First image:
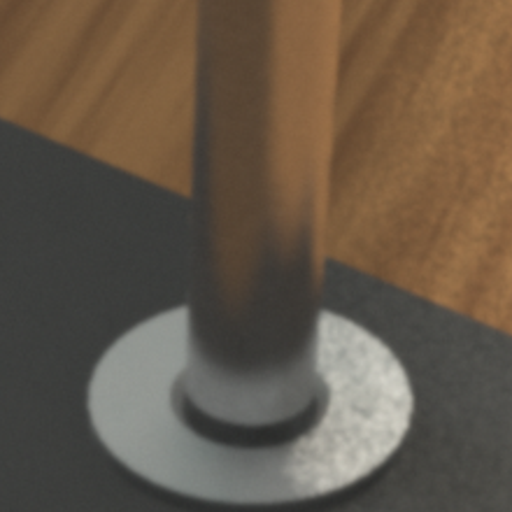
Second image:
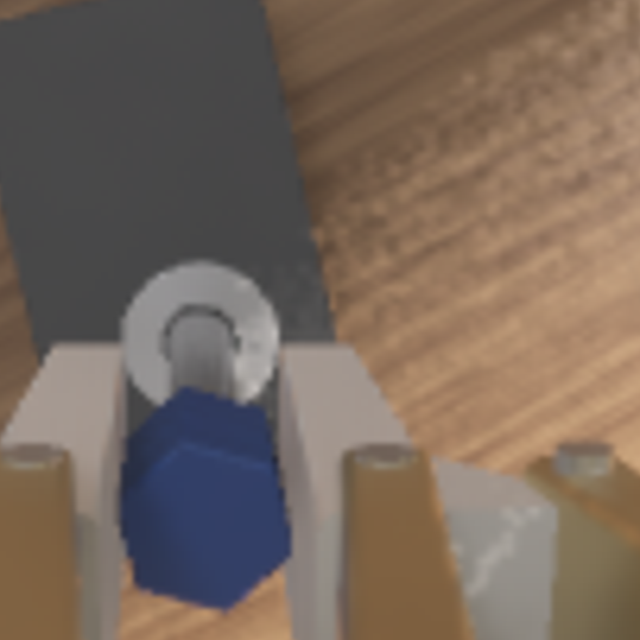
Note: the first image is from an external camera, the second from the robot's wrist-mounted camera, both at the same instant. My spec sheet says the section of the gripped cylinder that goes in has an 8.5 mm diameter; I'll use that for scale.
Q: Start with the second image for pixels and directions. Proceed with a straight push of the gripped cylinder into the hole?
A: Yes. It's lined up and straight, so push it straight in.
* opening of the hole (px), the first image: [250, 397]
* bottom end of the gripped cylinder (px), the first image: [250, 383]
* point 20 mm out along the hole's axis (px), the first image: [255, 141]
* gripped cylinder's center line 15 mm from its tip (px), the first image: [259, 191]
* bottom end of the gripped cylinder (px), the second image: [200, 343]
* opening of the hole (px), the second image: [200, 341]
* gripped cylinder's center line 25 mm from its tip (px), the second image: [201, 393]
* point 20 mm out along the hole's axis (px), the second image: [196, 379]
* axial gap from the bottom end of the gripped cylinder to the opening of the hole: 1 mm
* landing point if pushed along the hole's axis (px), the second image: [200, 341]
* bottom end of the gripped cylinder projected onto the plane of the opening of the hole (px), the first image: [250, 397]

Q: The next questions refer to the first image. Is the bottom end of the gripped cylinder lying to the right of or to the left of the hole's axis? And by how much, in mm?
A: 0 mm
